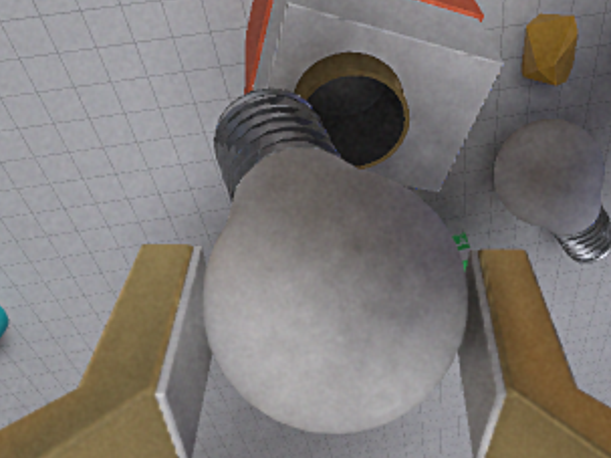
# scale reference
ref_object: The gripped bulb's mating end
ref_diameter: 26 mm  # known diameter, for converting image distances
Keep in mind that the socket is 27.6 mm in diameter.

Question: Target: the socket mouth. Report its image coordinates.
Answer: (352, 123)

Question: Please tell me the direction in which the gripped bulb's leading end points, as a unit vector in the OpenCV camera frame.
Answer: [-0.35, -0.66, 0.67]

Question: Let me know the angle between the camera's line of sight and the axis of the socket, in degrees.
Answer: 33

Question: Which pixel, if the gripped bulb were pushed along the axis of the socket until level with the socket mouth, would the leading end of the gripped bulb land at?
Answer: (266, 109)

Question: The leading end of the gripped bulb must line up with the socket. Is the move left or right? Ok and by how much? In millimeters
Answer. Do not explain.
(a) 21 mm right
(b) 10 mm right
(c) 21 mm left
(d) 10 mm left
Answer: a

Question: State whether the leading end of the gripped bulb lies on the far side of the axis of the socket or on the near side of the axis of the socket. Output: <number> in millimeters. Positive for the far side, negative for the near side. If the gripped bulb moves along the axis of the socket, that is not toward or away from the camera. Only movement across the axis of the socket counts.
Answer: -7

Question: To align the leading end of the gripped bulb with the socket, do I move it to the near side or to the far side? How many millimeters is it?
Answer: 7 mm to the far side

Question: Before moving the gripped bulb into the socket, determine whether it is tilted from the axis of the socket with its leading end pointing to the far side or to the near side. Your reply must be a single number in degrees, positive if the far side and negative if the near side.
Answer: 0

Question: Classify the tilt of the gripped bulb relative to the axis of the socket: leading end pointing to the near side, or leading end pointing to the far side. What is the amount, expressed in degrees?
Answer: 0°

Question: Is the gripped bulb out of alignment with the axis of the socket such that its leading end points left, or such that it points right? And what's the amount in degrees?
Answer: 12° left

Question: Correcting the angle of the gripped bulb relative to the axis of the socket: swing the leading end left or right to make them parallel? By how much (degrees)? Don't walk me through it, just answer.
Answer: 12° right
